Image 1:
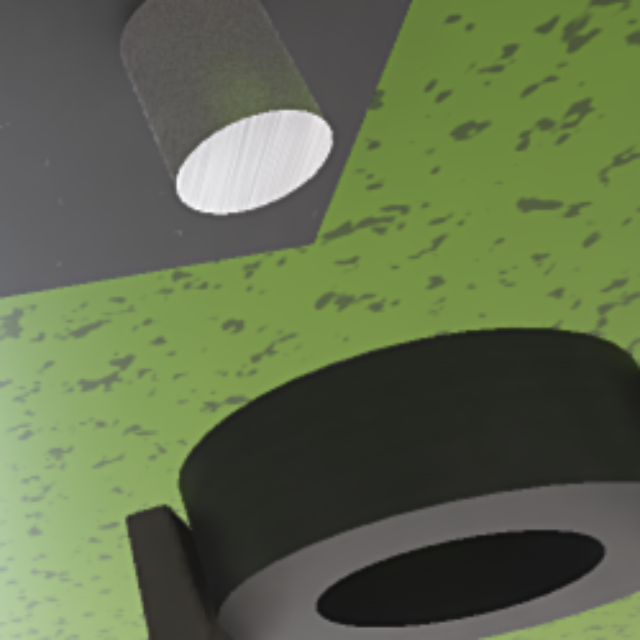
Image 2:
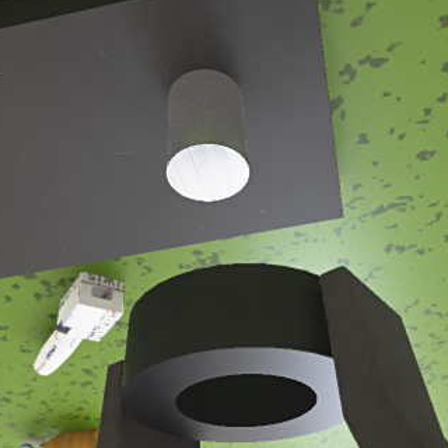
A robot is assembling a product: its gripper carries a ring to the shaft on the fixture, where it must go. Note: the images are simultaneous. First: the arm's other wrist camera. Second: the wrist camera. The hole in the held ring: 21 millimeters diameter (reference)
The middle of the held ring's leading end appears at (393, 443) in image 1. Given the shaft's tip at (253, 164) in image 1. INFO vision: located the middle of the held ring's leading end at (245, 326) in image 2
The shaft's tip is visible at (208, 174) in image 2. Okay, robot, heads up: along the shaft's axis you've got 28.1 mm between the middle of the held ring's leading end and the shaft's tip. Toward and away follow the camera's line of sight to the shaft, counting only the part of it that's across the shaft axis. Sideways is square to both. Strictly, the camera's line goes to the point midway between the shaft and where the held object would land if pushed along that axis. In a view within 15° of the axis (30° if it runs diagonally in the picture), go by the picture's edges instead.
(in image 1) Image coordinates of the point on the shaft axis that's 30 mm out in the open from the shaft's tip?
(382, 433)

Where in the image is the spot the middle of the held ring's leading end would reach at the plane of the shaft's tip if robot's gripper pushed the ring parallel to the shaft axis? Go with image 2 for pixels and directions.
(236, 194)

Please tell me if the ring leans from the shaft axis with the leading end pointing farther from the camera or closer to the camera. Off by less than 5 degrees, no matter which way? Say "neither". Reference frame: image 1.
neither

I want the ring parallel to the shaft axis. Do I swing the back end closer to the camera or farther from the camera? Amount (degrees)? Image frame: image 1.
1.5 degrees farther

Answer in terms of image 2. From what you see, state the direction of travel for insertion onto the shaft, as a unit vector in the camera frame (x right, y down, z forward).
[-0.09, -0.81, 0.58]

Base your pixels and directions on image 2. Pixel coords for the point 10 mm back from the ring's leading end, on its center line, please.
(246, 385)

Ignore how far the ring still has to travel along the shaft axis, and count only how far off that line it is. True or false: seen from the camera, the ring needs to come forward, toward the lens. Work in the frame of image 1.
True

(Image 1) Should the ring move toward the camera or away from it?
toward

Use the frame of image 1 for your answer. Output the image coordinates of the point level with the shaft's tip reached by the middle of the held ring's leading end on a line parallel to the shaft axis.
(275, 202)

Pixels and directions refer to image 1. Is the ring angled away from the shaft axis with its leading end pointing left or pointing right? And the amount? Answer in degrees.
2.1 degrees right

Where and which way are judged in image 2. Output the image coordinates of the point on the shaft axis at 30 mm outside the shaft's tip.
(213, 320)

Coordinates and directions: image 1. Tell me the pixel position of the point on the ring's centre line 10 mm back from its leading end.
(439, 550)
